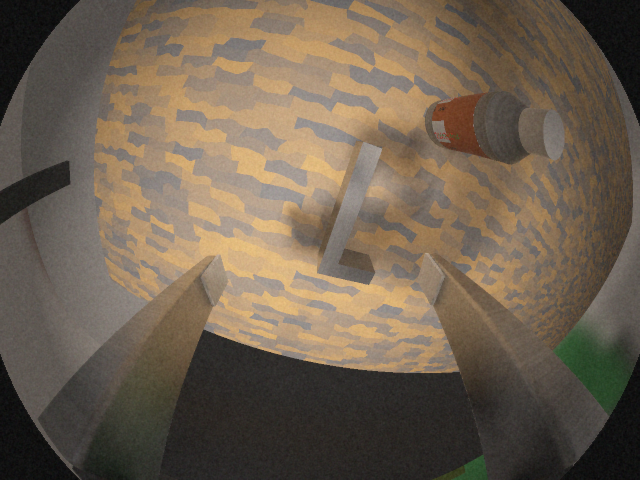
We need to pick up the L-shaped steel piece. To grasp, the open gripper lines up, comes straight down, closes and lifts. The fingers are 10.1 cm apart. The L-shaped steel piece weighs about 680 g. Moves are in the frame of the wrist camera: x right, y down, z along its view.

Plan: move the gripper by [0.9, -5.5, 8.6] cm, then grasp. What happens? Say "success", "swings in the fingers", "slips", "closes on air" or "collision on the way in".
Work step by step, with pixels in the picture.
Open fingertips: [275, 195] and [385, 195]
Their height above the table: 1.2 cm
Way in: clear.
The fingers overlap it by 2.2 cm from their tips.
Width at the pads: 1.7 cm
Once gripped, the pads press on it head-on.
Weight: about 680 g
Center of mass: [346, 224], 2.8 cm horizontally from the middle of where it's gripped
The pads can hold that.
Answer: success
